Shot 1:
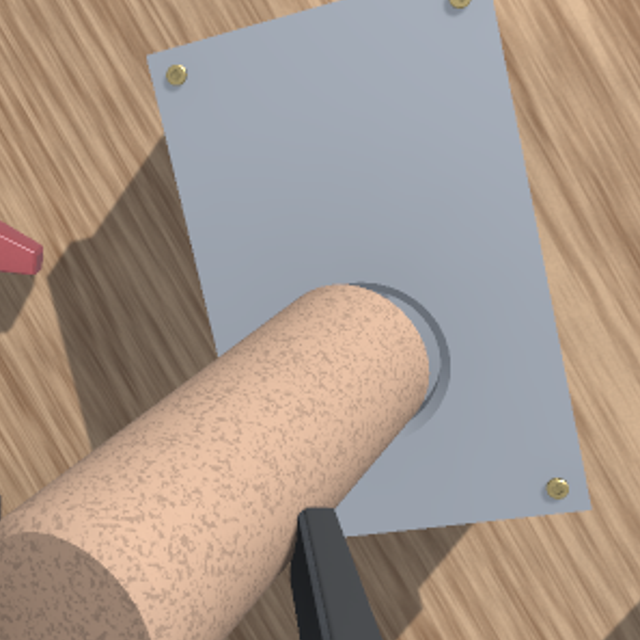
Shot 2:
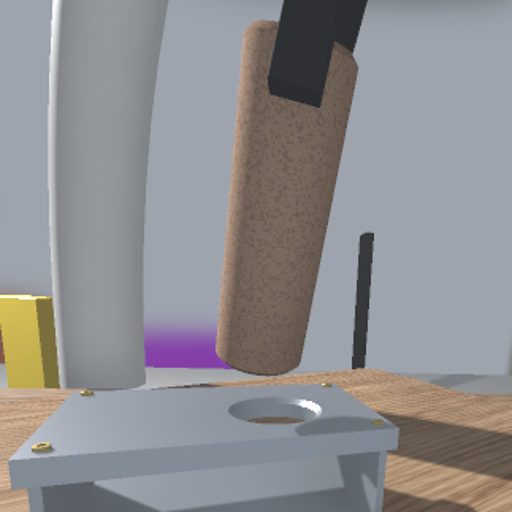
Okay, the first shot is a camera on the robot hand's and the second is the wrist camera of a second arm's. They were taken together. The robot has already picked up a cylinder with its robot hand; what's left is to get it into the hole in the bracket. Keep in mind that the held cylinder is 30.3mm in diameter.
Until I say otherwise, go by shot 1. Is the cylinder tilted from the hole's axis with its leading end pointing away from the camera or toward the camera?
Toward
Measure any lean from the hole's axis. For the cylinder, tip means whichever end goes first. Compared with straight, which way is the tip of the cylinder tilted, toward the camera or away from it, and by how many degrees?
Toward the camera, 12°
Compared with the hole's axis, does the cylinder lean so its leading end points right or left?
Right
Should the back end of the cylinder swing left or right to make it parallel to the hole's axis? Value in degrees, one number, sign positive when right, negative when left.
13
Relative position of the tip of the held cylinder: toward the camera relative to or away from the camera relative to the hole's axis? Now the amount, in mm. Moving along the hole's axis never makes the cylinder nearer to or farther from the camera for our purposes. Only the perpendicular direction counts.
Toward, 6 mm
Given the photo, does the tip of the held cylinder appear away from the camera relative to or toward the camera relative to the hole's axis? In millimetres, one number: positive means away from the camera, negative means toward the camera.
-6
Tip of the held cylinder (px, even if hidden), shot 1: (353, 358)
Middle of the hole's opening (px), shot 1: (362, 365)
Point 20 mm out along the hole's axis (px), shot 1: (353, 392)
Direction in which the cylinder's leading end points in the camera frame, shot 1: [0.55, -0.32, 0.77]
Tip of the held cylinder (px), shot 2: (258, 358)
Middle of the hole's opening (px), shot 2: (276, 409)
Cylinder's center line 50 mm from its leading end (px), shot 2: (279, 214)
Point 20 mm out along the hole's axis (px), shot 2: (277, 357)
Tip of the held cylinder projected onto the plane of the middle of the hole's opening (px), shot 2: (258, 409)
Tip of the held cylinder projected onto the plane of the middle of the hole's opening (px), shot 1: (362, 333)
